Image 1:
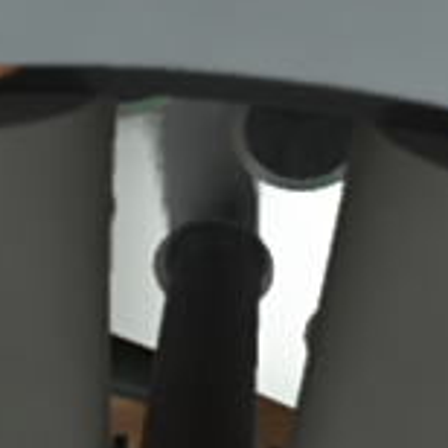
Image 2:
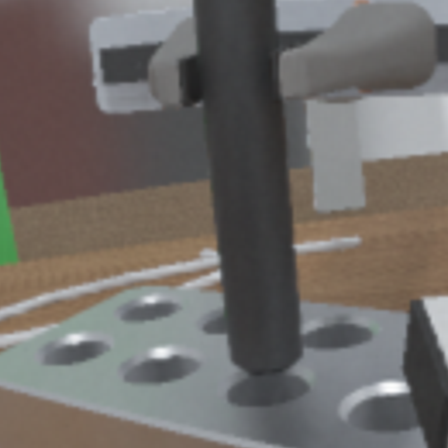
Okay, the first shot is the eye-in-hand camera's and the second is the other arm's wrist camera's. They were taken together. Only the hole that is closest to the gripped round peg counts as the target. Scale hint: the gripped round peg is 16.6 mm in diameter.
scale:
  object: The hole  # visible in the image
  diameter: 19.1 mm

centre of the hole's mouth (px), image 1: [214, 269]
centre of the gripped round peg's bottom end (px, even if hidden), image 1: [215, 279]
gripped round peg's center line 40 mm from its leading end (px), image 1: [199, 430]
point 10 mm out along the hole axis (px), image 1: [208, 299]
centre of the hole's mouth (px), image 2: [266, 383]
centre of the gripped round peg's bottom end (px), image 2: [267, 362]
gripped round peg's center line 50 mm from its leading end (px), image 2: [246, 141]
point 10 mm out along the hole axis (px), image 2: [260, 343]
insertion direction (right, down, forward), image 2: [0.10, 0.93, 0.35]
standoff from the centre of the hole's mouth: 5 mm
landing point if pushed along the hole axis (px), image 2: [270, 382]
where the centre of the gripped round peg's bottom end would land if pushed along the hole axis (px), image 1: [217, 265]
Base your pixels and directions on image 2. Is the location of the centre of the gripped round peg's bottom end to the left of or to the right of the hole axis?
right
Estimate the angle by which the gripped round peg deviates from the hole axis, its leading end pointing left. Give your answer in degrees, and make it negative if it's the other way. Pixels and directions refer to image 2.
2
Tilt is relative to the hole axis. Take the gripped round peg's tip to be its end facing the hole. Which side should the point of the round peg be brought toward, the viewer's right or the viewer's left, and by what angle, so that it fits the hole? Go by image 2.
The viewer's right, 2°
